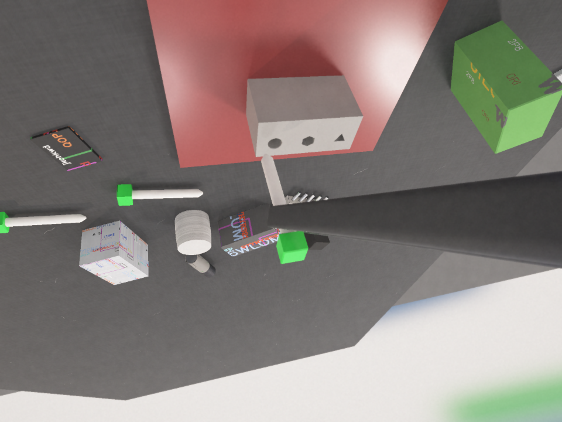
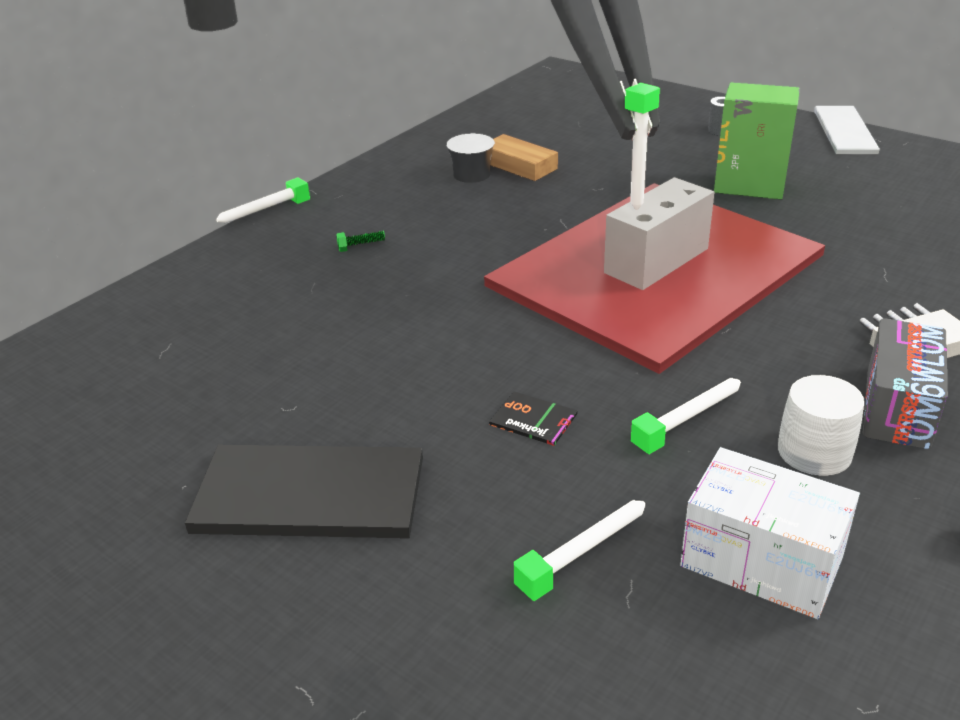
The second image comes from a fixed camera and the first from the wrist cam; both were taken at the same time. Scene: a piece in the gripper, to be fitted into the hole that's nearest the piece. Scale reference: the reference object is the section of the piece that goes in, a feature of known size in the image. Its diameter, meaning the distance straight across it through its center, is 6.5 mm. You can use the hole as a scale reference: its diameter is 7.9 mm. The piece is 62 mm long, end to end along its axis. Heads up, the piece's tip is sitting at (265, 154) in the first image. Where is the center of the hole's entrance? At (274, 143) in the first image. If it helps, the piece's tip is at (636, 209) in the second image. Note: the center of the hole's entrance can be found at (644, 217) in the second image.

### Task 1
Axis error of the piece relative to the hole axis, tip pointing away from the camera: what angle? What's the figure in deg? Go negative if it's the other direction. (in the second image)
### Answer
-2
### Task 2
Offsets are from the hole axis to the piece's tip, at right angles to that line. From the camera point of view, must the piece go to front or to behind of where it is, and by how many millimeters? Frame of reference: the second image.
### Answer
To behind, 5.4 mm
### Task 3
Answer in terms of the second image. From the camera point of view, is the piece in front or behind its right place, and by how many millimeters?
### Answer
In front, 5.4 mm
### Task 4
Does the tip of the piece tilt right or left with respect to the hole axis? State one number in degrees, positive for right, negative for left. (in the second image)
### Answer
+1
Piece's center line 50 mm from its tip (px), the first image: (288, 234)
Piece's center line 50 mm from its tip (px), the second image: (641, 112)
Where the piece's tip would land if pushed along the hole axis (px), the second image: (635, 222)
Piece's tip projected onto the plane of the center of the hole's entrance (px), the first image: (263, 144)
